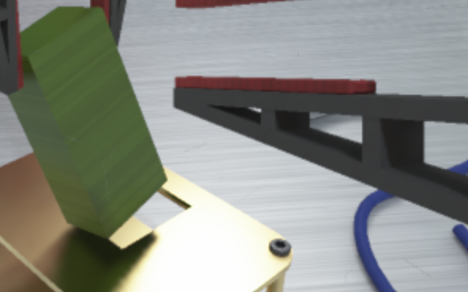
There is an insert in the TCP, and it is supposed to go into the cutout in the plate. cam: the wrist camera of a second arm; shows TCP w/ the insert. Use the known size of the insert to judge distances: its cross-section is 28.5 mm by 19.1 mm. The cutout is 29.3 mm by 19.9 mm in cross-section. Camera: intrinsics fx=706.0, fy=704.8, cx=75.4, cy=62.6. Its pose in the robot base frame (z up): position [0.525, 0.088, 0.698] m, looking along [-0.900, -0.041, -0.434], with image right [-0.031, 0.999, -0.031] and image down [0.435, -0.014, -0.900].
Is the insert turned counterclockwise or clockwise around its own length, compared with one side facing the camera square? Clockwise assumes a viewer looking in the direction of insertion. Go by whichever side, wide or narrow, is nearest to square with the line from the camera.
Counterclockwise
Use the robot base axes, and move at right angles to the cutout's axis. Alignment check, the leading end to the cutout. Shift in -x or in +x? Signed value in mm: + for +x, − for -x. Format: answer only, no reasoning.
-4.6
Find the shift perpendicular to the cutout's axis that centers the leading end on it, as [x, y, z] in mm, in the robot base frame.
[-4.6, 5.5, 0.0]
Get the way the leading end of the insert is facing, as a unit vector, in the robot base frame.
[0.02, 0.32, -0.95]
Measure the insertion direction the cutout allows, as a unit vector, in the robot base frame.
[0.00, 0.00, -1.00]
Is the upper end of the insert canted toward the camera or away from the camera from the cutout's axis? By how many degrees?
0 deg
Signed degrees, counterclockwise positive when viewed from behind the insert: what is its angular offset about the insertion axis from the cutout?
+5
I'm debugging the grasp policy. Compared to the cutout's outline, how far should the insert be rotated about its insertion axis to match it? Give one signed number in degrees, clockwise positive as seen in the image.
5°
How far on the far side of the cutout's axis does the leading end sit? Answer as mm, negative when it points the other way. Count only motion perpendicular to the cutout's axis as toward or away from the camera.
-4.8
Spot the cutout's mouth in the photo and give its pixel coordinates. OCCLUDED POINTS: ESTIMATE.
(135,210)
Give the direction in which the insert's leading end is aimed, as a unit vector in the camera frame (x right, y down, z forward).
[0.35, 0.85, 0.38]
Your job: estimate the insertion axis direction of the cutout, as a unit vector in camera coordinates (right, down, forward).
[0.03, 0.90, 0.43]
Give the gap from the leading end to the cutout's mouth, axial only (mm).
6.3 mm
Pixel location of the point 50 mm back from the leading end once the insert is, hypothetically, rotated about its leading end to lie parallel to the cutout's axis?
(117,59)
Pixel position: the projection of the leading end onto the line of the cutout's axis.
(135,194)
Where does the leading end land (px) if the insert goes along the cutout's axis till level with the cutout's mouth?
(118,219)
